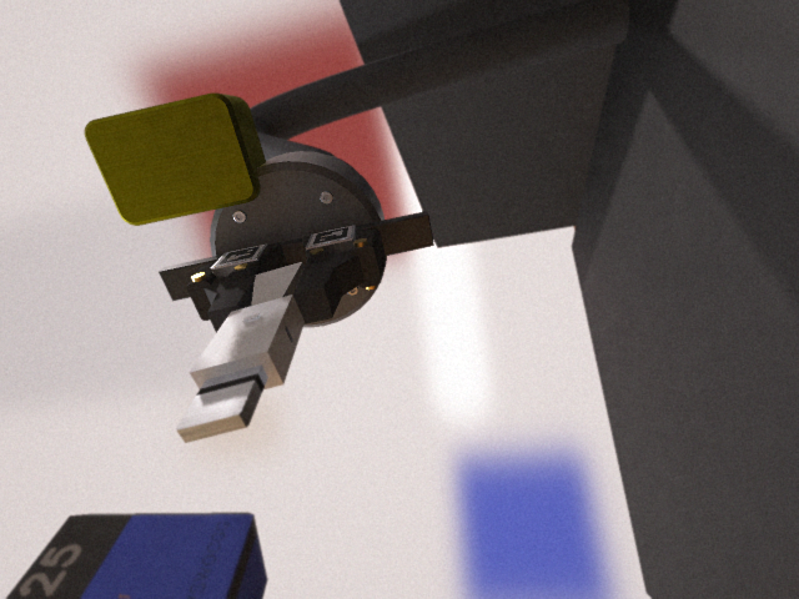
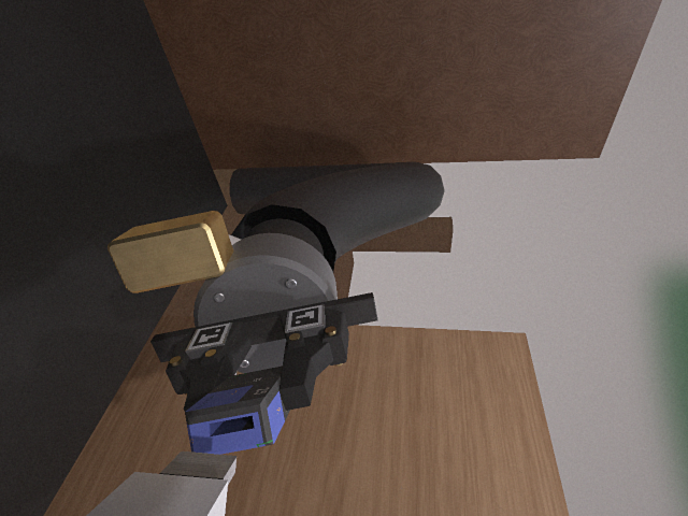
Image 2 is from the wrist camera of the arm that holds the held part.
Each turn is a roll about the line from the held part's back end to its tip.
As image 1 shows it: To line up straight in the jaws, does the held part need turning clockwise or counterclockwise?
clockwise
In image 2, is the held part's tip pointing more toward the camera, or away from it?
away
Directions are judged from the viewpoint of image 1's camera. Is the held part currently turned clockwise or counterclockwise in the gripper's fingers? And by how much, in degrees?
counterclockwise, 5°
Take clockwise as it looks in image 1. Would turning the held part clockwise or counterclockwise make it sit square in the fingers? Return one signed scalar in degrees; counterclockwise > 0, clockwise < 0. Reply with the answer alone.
-5
